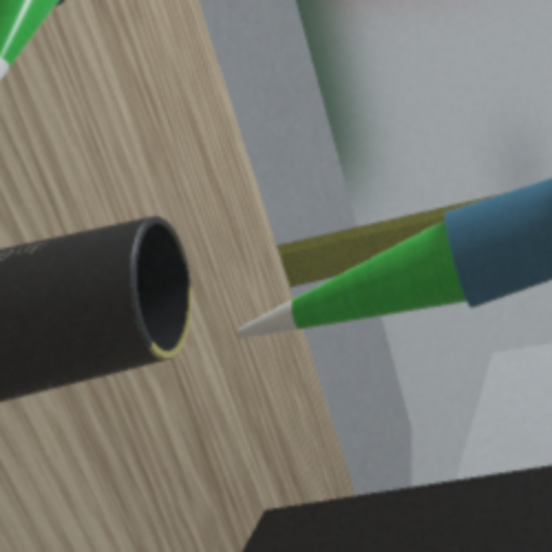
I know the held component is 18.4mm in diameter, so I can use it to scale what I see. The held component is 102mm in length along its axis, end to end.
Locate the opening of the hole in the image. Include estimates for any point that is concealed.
(165, 285)

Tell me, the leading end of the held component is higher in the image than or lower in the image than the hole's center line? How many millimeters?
Lower, 11.7 mm

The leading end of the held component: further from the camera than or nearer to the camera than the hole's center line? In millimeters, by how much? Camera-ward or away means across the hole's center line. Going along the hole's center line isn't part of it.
Nearer, 17.6 mm

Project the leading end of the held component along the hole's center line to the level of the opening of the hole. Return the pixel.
(130, 360)

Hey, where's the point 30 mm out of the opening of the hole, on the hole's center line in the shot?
(323, 248)

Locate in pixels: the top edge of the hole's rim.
(158, 222)

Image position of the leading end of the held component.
(239, 333)

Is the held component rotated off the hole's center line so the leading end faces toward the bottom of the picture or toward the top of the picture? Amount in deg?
Down, 4.9°

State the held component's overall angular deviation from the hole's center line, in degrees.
5.4°
